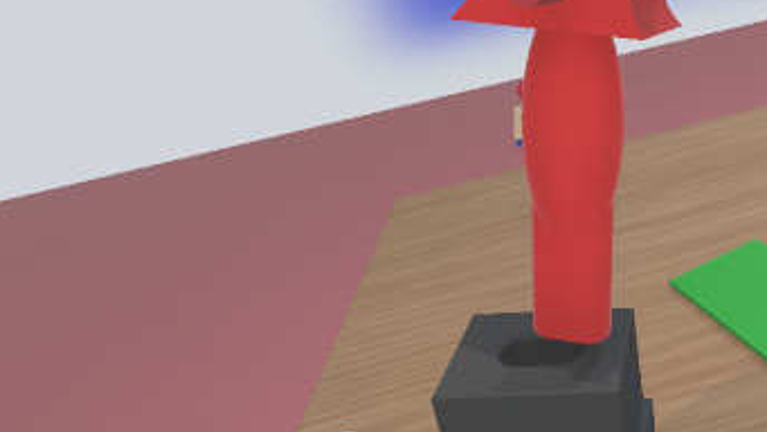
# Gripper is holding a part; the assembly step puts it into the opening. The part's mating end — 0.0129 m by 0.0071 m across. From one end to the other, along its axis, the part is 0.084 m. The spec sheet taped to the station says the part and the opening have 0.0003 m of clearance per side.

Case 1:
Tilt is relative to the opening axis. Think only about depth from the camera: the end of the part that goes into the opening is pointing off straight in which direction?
Toward the camera
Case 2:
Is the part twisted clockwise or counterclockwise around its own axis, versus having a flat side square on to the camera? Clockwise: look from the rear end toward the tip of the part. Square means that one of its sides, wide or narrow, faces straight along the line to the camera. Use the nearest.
Clockwise
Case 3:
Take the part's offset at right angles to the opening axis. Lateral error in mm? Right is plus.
5 mm
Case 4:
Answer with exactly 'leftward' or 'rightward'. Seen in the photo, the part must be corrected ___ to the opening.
leftward
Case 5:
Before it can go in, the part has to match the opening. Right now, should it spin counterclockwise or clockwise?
counterclockwise
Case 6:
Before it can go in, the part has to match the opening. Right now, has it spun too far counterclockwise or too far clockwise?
clockwise
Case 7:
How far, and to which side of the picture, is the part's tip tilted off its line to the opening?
8° to the left
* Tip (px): (572, 330)
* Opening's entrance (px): (540, 348)
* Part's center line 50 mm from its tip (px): (574, 20)
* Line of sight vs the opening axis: 55°
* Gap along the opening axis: 2 mm
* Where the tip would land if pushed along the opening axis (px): (573, 342)
